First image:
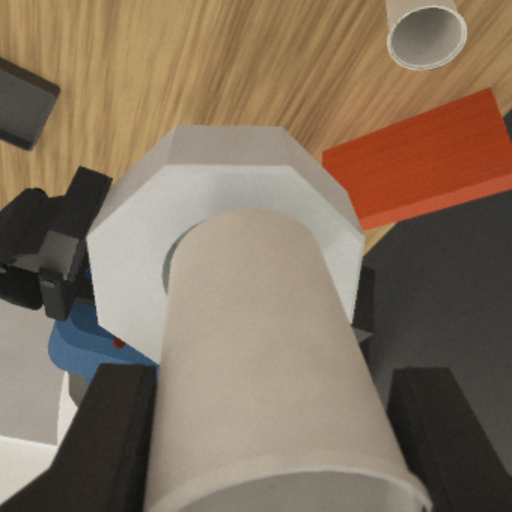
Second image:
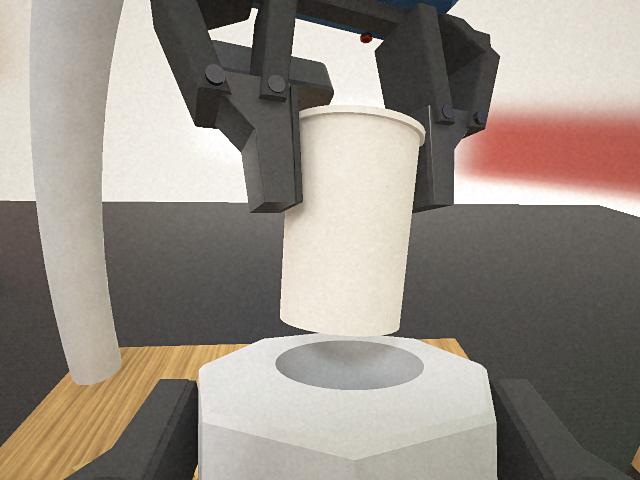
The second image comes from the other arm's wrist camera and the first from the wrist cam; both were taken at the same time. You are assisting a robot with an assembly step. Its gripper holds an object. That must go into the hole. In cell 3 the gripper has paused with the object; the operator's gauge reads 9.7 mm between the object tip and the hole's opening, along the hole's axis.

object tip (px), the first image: (247, 270)
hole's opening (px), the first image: (239, 278)
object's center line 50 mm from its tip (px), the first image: (275, 475)
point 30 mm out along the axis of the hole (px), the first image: (240, 365)
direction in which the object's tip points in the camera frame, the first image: [-0.11, -0.48, 0.87]
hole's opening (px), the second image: (348, 359)
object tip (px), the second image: (339, 319)
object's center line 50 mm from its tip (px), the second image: (351, 168)
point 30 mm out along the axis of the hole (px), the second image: (348, 258)
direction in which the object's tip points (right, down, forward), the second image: [-0.08, 1.00, -0.02]
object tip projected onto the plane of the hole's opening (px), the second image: (339, 349)
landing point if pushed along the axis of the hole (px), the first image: (246, 247)
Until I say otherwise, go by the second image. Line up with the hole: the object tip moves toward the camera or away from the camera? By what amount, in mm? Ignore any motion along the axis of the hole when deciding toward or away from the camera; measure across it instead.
toward, 10.2 mm
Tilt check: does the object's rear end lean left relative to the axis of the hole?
no
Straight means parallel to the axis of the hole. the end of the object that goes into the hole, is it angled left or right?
left
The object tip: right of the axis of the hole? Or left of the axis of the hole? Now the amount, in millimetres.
left, 2.9 mm
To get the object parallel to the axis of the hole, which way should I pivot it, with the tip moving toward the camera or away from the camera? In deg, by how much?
toward, 1°
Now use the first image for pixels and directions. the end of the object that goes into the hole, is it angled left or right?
left
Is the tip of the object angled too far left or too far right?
Too far left
